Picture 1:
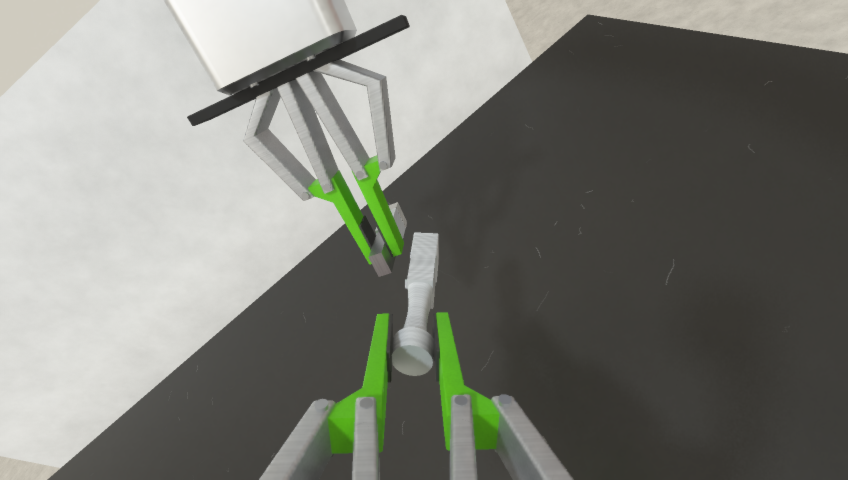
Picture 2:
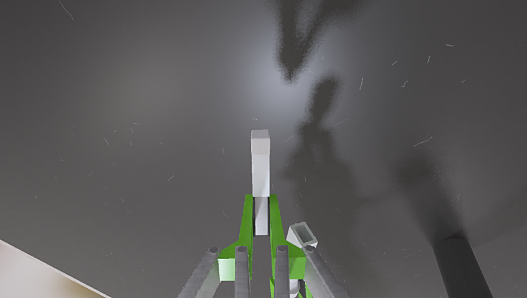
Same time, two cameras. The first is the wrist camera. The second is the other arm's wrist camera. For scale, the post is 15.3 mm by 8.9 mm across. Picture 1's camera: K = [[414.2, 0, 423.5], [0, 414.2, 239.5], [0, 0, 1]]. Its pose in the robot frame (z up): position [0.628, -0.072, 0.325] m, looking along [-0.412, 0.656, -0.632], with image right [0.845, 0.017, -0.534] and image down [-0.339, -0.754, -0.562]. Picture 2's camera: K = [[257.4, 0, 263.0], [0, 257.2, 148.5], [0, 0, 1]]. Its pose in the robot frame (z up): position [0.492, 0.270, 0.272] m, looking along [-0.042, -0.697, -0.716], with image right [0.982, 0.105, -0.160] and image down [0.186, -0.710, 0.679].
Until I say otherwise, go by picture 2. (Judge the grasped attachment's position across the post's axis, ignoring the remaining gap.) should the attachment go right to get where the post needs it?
no
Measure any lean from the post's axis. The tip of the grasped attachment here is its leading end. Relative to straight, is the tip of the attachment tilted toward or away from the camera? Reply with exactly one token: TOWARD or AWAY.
TOWARD
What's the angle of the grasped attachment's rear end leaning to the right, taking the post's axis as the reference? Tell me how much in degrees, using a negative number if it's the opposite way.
-7
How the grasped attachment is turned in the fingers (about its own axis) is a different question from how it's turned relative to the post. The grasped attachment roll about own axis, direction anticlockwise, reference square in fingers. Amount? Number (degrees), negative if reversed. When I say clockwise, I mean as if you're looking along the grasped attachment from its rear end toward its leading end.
+2
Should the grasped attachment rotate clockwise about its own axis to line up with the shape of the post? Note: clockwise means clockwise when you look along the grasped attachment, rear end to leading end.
No
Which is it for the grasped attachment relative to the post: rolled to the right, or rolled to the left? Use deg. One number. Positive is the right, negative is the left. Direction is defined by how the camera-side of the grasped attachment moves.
+22
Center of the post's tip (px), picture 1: (380, 265)
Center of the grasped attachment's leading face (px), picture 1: (426, 246)
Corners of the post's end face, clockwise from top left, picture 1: (368, 257), (381, 252), (391, 272), (378, 277)
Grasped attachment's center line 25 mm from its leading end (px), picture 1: (422, 276)
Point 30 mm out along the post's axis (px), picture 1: (371, 292)
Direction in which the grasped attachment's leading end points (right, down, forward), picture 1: [0.09, -0.63, 0.77]
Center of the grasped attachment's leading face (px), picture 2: (303, 233)
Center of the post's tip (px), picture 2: (261, 228)
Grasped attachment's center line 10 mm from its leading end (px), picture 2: (301, 241)
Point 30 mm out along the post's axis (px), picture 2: (261, 256)
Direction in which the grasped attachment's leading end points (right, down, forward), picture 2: [0.10, -0.82, -0.56]
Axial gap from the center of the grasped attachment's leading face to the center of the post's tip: 3 mm
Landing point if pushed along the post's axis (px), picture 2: (303, 230)
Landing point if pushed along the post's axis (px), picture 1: (426, 244)
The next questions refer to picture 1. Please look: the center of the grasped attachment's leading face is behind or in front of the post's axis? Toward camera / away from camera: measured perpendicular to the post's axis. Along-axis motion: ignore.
In front
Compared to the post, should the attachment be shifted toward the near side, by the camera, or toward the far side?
Toward the far side, 21 mm.
